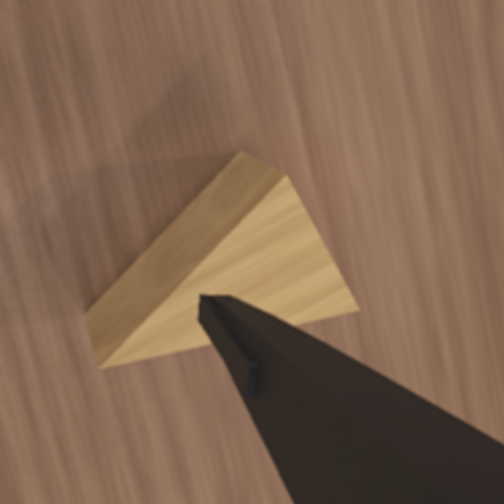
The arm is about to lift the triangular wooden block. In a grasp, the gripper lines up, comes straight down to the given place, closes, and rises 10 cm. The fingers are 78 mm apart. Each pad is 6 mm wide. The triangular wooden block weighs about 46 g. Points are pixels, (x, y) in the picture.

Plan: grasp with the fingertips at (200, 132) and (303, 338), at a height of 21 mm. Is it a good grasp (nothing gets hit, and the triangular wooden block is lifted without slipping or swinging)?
Yes.
